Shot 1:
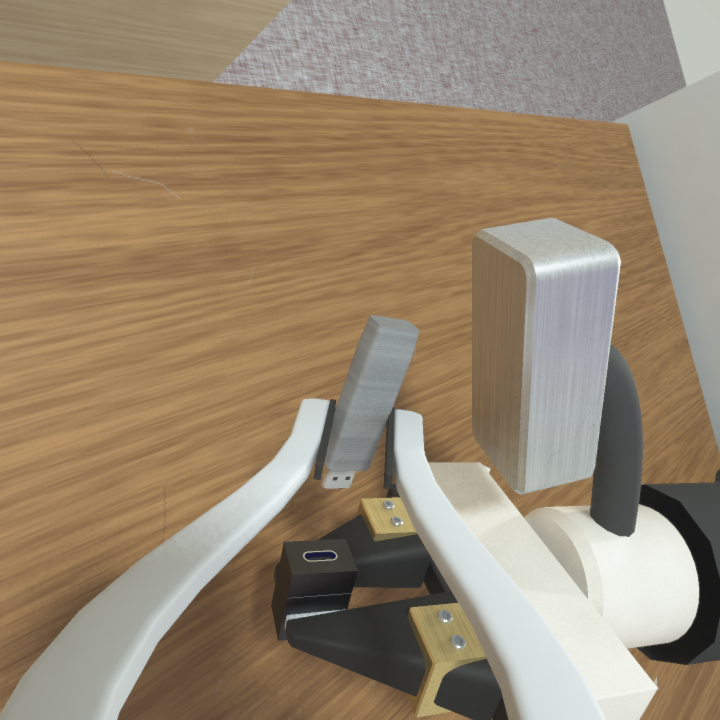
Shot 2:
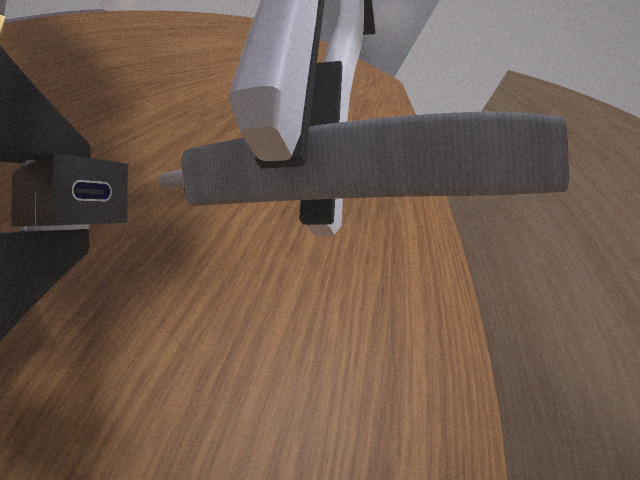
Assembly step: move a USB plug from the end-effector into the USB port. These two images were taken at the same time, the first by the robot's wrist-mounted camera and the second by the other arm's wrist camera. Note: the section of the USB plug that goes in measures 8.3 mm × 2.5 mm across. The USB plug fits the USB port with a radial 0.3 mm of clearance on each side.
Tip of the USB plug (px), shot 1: [335, 485]
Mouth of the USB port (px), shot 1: [320, 556]
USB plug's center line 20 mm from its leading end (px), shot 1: [359, 419]
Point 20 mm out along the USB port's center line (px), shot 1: [334, 496]
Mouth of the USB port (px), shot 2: [92, 190]
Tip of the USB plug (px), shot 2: [179, 179]
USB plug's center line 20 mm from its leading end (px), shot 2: [302, 164]
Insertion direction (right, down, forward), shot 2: [-0.95, -0.01, 0.30]
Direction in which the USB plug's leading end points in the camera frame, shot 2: [-0.91, -0.01, 0.41]
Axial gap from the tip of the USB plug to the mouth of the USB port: 23.2 mm
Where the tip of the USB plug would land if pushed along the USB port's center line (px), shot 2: [93, 191]
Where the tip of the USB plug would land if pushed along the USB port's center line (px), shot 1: [319, 555]
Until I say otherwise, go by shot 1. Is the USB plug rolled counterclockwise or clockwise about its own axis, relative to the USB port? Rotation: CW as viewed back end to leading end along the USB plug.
Counterclockwise
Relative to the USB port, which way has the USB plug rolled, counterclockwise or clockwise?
Counterclockwise
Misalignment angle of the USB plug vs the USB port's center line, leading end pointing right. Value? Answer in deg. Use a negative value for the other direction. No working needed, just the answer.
-6
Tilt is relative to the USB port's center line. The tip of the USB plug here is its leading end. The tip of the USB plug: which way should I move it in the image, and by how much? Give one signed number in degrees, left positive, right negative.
-6°
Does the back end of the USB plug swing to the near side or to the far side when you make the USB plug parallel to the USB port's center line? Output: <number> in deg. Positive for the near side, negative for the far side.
2
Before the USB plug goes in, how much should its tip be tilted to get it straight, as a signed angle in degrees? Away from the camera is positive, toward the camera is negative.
+2°
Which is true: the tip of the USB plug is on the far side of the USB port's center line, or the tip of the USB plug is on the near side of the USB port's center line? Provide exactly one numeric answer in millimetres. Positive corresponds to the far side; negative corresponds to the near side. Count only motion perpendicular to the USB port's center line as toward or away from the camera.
0.1
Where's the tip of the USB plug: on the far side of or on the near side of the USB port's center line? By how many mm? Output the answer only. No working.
Far side, 0.1 mm
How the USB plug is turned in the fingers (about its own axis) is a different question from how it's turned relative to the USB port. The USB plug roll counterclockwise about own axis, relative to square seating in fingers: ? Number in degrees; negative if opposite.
31
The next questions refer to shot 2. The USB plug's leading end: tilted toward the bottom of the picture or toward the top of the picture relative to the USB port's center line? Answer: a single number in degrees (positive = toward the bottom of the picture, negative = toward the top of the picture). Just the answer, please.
1
